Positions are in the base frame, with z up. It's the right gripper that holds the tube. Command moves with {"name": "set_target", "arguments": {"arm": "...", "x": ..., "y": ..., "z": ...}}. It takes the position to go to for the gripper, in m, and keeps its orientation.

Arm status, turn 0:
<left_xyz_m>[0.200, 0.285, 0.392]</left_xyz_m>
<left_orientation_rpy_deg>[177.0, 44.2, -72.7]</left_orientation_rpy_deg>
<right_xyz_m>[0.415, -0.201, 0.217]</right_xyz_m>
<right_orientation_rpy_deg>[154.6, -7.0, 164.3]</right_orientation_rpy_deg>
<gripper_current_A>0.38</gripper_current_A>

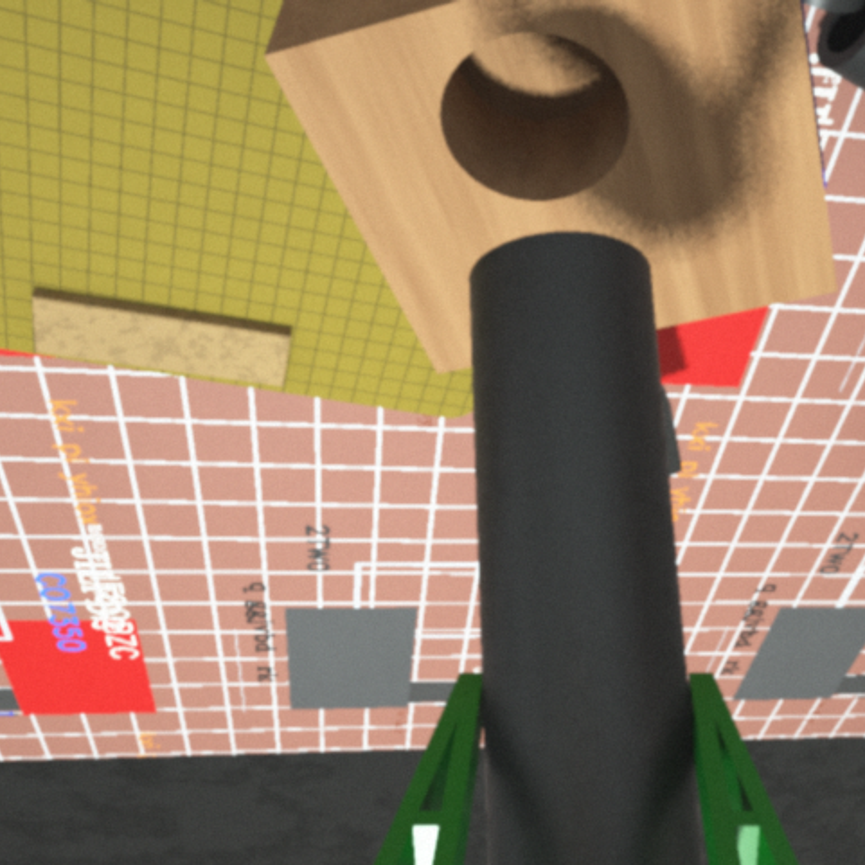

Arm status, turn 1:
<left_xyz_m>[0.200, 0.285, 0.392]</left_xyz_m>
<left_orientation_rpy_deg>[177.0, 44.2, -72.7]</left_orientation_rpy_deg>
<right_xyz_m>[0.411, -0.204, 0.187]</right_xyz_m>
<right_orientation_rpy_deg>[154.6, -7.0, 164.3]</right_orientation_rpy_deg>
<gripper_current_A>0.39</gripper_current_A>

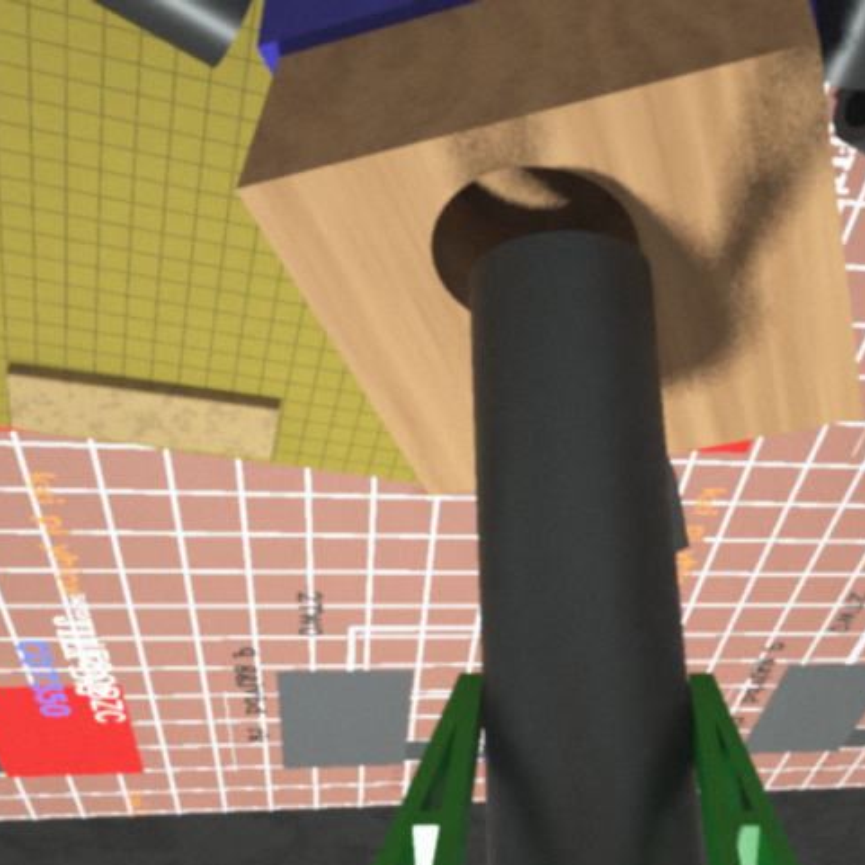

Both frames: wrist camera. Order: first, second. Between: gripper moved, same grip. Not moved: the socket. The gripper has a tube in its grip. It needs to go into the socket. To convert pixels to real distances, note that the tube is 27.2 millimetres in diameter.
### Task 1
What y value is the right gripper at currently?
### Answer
-0.204 m
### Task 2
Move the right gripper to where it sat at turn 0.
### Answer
{"name": "set_target", "arguments": {"arm": "right", "x": 0.415, "y": -0.201, "z": 0.217}}
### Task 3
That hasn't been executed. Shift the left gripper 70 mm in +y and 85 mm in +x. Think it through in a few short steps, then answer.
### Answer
Now at [0.200, 0.285, 0.392]
Move by [0.085, 0.070, 0.000]
x: 0.200 + 0.085 = 0.285
y: 0.285 + 0.070 = 0.355
z: 0.392 + 0.000 = 0.392
So: {"name": "set_target", "arguments": {"arm": "left", "x": 0.285, "y": 0.355, "z": 0.392}}
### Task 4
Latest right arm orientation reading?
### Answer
[154.6, -7.0, 164.3]
